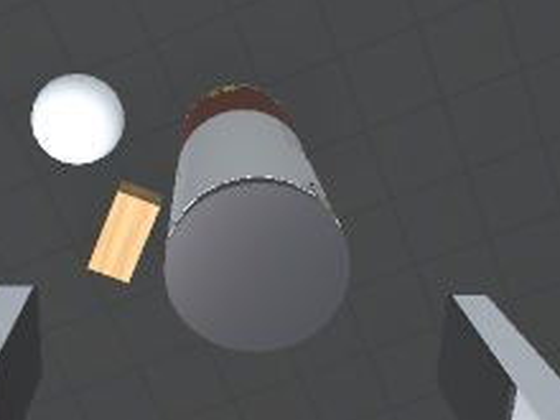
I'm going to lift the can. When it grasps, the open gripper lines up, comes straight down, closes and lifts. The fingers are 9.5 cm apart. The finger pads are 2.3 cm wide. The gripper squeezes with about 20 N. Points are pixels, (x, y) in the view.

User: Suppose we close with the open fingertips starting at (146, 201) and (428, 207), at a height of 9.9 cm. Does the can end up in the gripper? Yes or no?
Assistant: Yes
